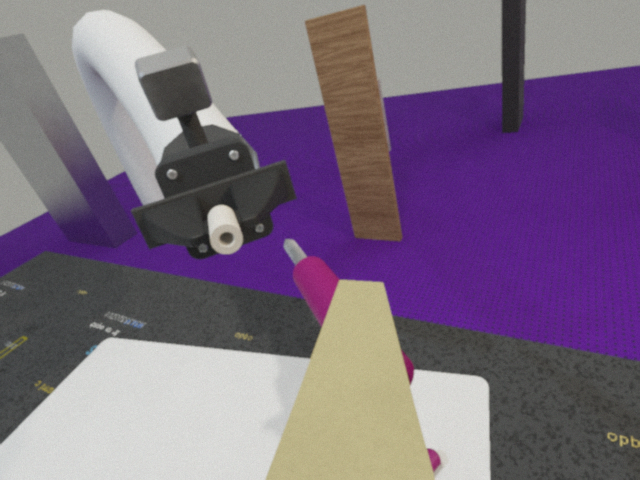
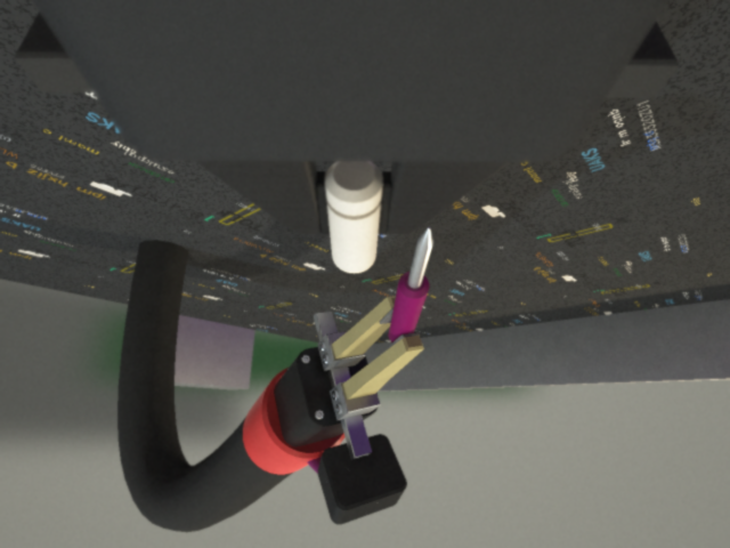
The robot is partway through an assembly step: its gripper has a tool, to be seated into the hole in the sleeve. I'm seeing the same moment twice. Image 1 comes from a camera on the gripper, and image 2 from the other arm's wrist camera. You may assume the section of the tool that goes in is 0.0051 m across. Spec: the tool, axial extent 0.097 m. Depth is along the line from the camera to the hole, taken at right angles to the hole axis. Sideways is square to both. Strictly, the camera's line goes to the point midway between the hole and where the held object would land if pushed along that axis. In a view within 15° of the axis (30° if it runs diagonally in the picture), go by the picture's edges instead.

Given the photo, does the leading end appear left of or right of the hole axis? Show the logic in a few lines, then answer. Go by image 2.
Leading end at [429, 228], hole at [354, 253]
Gap along the axis ≈ 0.2 mm
Pushed straight in, it lands at [429, 227]
Its miss has a component of 70.3 px right
Scale that way ≈ 3.42 px/mm
Offset = 70.3 / 3.42 = 20.6 mm
Final answer: right

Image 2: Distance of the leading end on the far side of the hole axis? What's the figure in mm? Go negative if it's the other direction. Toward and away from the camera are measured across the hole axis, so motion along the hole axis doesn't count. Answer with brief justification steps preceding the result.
Image 2: leading end at [429, 228], hole at [354, 253]
Image 1: leading end at [285, 239], hole at [226, 239]
Let g be the gap along the axis, d the offset away from image 2's camera, and s the offset to the right in image 2
s ≈ 20.6 mm
In image 2 it looks -7.6 mm out along the axis: 0.49 g - 0.86 d + 0.15 s = -7.6
In image 1 it looks 5.6 mm out along the axis: 0.31 g + 0.91 d - 0.28 s = 5.6
Solving: g = 0.1 mm, d = 12.5 mm
Final answer: 12.5

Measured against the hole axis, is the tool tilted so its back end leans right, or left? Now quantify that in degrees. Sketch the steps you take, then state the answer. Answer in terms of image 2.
Leading end at [429, 228]
50 mm back along its center line: [410, 297]
If it were straight, that would be at [409, 295]
The difference has a component of 1.1 px right
At about 2.48 px/mm, that's 1.1 / 2.48 = 0.4 mm
Its back end leans asin(0.4 / 50) = 0° that way
Final answer: 0°

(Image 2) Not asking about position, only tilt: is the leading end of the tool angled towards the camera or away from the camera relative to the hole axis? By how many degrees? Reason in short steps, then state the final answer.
Leading end at [429, 228]
50 mm back along its center line: [410, 297]
If it were straight, that would be at [409, 295]
The difference has a component of 1.8 px towards the camera
At about 2.25 px/mm, that's 1.8 / 2.25 = 0.8 mm
Its back end leans asin(0.8 / 50) = 1° that way, so its leading end points away from the camera
Final answer: 1° away
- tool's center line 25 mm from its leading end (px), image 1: [300, 259]
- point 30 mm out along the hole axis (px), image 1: [233, 267]
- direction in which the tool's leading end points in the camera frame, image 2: [0.02, -0.47, -0.88]
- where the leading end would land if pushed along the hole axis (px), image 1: [285, 239]

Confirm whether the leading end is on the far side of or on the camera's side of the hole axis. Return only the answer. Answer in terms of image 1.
far side
